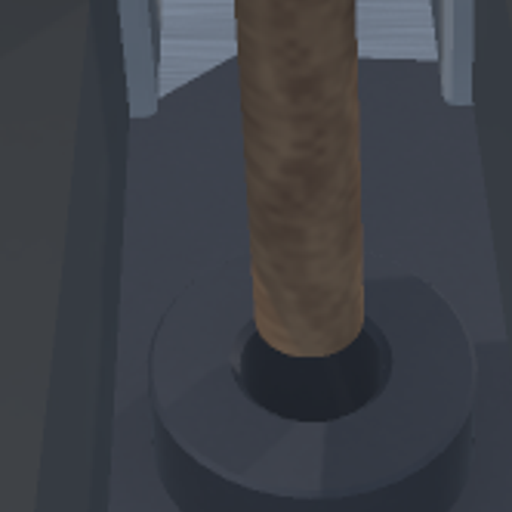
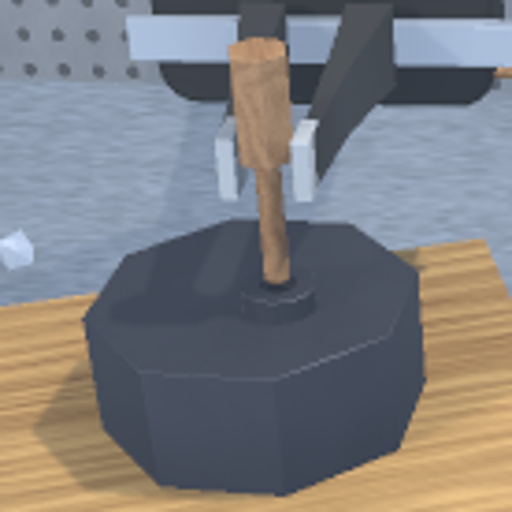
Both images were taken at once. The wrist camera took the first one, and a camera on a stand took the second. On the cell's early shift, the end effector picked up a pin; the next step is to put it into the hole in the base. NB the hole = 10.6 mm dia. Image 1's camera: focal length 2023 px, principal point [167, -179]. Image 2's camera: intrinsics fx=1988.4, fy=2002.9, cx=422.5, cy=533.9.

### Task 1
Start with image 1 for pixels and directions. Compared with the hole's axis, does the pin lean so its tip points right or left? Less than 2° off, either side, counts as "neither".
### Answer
neither
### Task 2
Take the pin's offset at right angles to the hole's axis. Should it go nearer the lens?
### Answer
Yes
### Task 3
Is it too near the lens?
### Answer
No
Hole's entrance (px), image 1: [311, 359]
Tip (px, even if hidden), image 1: [309, 323]
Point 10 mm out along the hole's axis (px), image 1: [310, 260]
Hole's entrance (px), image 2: [278, 283]
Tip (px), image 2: [277, 278]
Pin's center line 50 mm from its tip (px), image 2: [264, 131]
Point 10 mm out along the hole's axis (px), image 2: [275, 255]
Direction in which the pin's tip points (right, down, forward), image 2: [0.04, 0.81, 0.59]
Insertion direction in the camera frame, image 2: [0.06, 0.81, 0.59]
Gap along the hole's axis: 3 mm
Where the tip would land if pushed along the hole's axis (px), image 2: [278, 285]
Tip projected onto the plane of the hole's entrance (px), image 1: [309, 347]
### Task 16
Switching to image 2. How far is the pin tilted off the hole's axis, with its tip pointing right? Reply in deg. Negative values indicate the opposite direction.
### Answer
-1
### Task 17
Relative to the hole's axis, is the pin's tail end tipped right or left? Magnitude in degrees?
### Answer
Right, 1°
